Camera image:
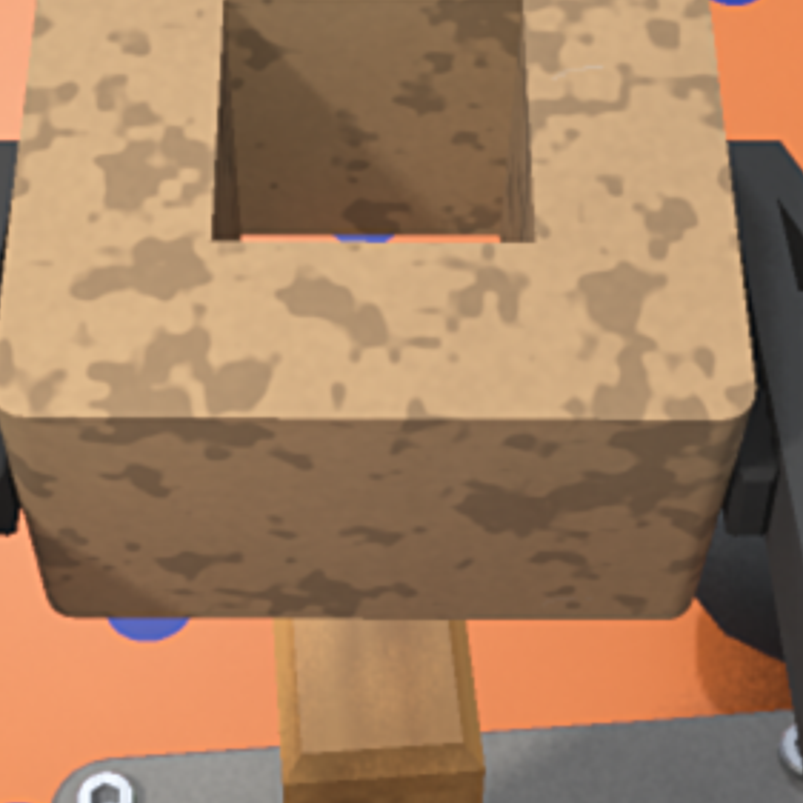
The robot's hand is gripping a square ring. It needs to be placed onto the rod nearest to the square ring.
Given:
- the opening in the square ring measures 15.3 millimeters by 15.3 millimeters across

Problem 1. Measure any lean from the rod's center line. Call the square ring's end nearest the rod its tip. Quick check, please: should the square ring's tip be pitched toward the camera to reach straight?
Yes
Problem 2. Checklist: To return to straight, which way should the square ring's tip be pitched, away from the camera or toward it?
The tip should be pitched 8° toward the camera.
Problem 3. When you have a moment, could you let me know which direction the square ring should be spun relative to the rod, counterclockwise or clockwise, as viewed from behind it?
Counterclockwise
